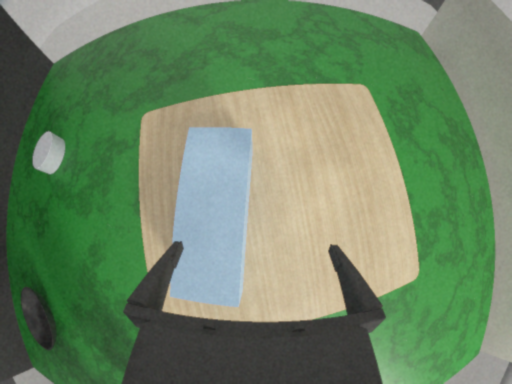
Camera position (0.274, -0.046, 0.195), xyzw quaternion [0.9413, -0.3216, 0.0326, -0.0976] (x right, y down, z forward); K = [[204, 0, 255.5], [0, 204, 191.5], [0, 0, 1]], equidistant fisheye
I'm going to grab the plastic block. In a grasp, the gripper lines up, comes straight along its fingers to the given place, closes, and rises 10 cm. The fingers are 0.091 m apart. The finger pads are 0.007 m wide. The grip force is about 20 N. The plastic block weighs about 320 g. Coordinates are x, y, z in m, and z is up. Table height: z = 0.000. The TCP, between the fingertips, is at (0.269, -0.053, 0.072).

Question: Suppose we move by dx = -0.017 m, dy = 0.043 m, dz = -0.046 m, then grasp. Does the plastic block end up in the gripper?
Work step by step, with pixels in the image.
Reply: Open fingertips: (161, 212) and (263, 216)
Their height above the table: 0.026 m
Way in: clear.
The fingers overlap it by 0.031 m from their tips.
Width at the pads: 0.054 m
Once gripped, the pads press on it head-on.
Weight: about 320 g
Center of mass: (214, 214)
The pads can hold that.
Answer: Yes.

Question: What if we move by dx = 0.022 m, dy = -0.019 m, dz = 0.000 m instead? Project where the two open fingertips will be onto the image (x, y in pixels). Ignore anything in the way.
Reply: (228, 249) and (368, 246)

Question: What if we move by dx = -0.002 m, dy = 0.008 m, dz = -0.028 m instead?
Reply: (188, 236) and (307, 239)
